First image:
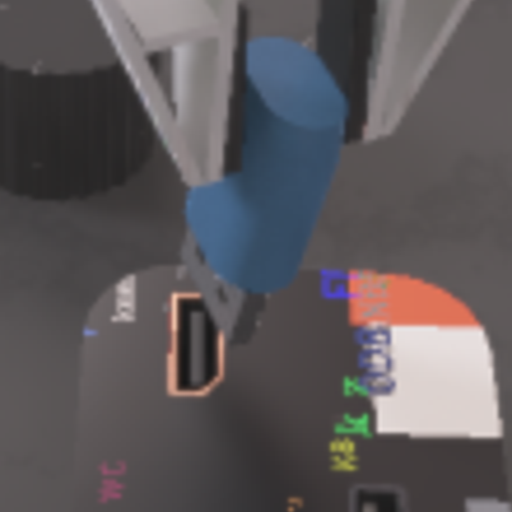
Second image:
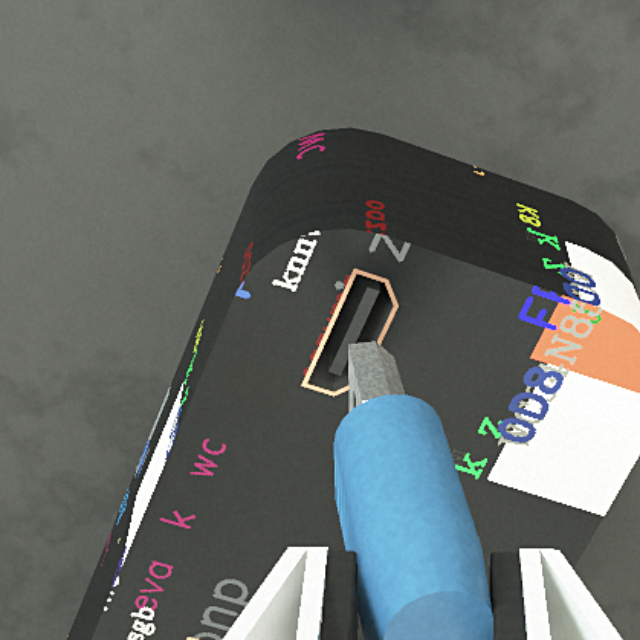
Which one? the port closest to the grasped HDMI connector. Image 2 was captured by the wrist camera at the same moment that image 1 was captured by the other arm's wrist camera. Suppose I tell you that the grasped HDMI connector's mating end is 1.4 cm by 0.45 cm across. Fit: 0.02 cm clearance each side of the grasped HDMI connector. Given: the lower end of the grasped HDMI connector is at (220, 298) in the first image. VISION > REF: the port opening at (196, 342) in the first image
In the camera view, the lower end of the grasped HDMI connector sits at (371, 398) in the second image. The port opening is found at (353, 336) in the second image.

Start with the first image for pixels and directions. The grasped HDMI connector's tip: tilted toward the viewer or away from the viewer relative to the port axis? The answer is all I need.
toward
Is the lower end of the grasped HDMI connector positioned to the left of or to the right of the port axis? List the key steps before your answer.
Tip at (220, 298), port at (196, 342)
Gap along the axis ≈ 8.5 mm
Pushed straight in, it lands at (215, 348)
Its miss has a component of 19.2 px to the right
Scale that way ≈ 8.69 px/mm
Offset = 19.2 / 8.69 = 2.2 mm
Answer: right
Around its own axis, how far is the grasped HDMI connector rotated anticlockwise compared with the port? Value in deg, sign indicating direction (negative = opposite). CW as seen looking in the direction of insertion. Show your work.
Across its tip, its midline runs from (202, 301) to (238, 296)
Matched to the port, that would run from (201, 295) to (240, 301)
So it's rolled about 22° anticlockwise
Answer: 22
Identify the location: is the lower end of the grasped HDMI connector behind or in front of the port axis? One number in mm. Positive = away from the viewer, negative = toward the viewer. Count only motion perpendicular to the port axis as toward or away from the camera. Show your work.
The first image: tip at (220, 298), port at (196, 342)
The second image: tip at (371, 398), port at (353, 336)
Let g be the gap along the axis, d the offset away from the first image's camera, and s the offset to the right in the first image
s ≈ 2.2 mm
In the first image it looks 5.1 mm out along the axis: 0.66 g + 0.75 d - 0.01 s = 5.1
In the second image it looks 6.0 mm out along the axis: 0.56 g - 0.75 d + 0.35 s = 6.0
Solving: g = 8.5 mm, d = -0.6 mm
Answer: -0.6
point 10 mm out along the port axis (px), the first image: (202, 283)
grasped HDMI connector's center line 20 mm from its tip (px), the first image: (264, 167)
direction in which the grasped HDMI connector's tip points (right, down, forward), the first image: [-0.20, 0.68, 0.71]
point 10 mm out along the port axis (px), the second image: (353, 395)
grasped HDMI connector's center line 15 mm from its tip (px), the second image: (399, 505)
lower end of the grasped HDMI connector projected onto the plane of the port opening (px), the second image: (370, 348)
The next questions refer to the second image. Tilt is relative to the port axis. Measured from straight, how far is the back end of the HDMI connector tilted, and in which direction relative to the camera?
2°, away from the camera
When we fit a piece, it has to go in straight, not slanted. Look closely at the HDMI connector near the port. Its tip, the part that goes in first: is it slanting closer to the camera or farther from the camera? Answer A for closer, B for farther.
A
